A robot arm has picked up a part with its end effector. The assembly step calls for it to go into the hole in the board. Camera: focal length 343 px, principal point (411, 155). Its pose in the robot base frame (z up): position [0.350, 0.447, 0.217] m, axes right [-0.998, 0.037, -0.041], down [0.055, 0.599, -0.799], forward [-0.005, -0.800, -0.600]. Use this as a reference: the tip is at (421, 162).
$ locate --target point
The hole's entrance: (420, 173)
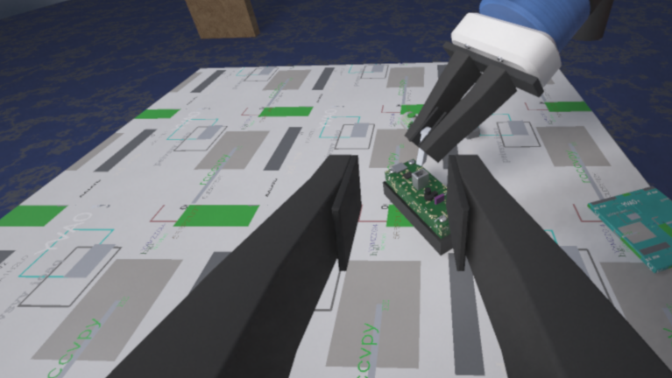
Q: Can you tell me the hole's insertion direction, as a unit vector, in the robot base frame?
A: [0.00, 0.00, -1.00]

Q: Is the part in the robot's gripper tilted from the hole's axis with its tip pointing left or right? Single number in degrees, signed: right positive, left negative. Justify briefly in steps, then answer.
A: Tip at (421, 162)
20 mm back along its center line: (425, 141)
If it were straight, that would be at (420, 142)
The difference has a component of 4.9 px right
At about 1.32 px/mm, that's 4.9 / 1.32 = 3.7 mm
Its top leans asin(3.7 / 20) = 11° that way, so its tip points left
Answer: -11

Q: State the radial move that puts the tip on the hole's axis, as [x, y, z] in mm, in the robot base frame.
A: [0.9, 1.6, 0.0]

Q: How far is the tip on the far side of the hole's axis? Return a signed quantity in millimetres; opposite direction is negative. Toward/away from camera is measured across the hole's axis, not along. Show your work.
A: Tip at (421, 162), hole at (420, 173)
Gap along the axis ≈ 9.1 mm
Pushed straight in, it lands at (421, 171)
Its miss has a component of 1.3 px away from the camera
Scale that way ≈ 0.8 px/mm
Offset = 1.3 / 0.8 = 1.6 mm
Answer: 1.6

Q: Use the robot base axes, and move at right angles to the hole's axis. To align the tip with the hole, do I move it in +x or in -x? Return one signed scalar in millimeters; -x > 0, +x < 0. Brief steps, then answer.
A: Move right ≈ -0.9 mm, along [-1.00, 0.04, 0.00]
Move away from the camera ≈ -1.7 mm, along [-0.04, -1.00, 0.00]
x: -0.9 × -1.0 + -1.7 × -0.04 = 1.0 mm
Answer: -1.0
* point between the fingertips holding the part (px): (421, 149)
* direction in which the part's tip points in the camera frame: [-0.14, 0.84, 0.52]
